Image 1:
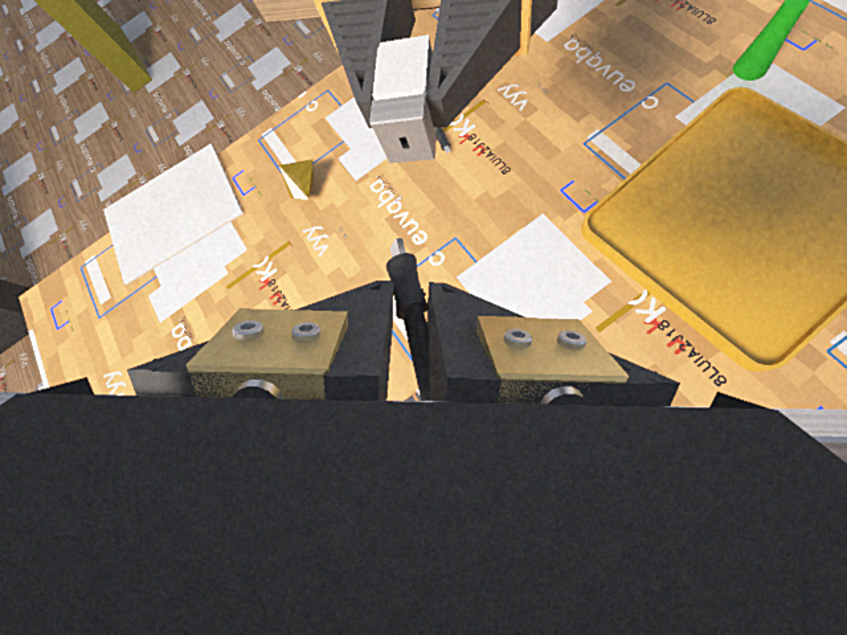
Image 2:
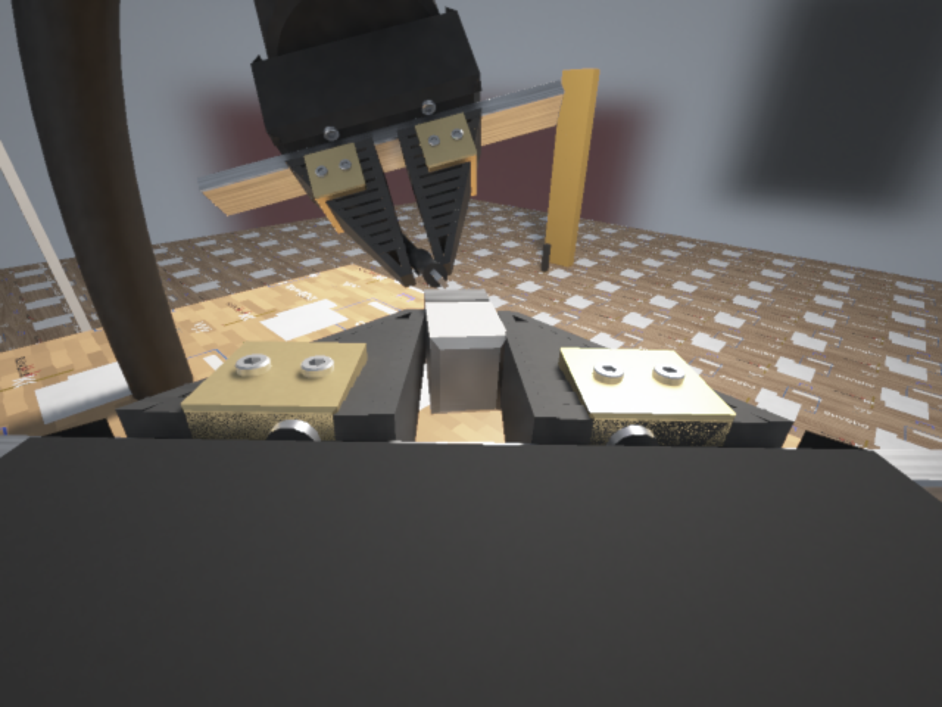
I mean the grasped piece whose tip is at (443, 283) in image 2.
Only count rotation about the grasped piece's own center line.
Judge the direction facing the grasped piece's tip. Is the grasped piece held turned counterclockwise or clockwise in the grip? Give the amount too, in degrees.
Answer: Counterclockwise, 22°
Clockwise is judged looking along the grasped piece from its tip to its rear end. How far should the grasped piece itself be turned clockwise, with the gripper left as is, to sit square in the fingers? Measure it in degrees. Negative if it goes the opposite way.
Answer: 22
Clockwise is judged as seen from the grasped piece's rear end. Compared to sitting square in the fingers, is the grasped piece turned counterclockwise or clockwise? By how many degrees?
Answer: Clockwise, 22°
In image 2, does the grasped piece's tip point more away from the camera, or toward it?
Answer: Toward
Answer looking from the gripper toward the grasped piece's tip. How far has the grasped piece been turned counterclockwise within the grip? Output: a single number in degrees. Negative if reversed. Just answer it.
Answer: -22
